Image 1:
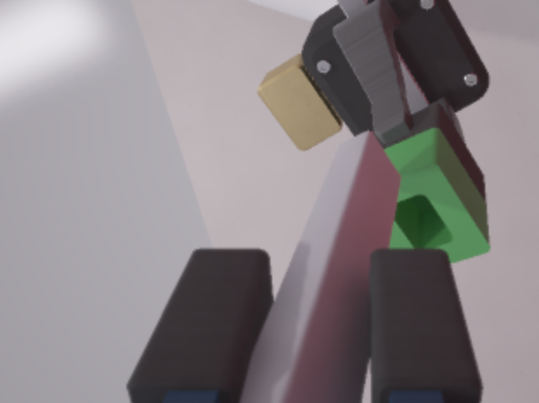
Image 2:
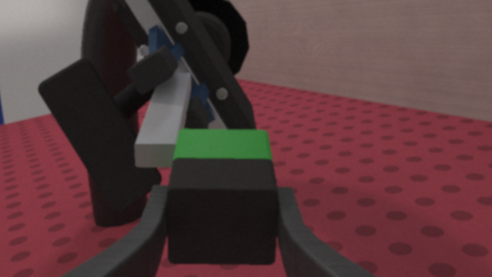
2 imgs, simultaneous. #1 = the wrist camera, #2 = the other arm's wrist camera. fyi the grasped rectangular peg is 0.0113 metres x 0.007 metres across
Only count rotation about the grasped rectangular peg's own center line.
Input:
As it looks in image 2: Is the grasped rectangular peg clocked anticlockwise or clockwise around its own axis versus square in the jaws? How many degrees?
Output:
32 deg clockwise
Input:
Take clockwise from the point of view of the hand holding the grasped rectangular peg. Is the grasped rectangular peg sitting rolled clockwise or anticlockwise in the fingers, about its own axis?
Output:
anticlockwise
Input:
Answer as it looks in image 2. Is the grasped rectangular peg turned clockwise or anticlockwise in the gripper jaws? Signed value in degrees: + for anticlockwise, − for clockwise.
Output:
-32
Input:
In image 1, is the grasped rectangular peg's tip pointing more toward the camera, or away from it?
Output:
away
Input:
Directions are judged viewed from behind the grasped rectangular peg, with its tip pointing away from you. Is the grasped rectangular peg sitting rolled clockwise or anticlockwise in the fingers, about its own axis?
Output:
anticlockwise
